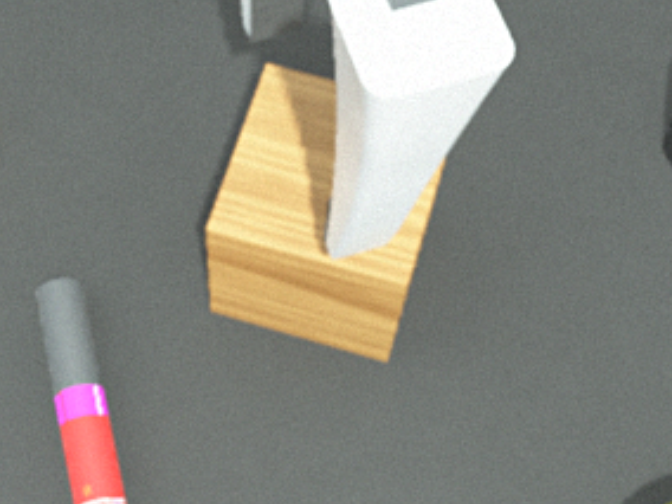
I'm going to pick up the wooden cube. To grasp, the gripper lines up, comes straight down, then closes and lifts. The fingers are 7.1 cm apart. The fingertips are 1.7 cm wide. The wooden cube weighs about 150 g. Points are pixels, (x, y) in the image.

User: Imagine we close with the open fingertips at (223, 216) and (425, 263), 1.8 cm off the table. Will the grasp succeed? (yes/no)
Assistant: yes
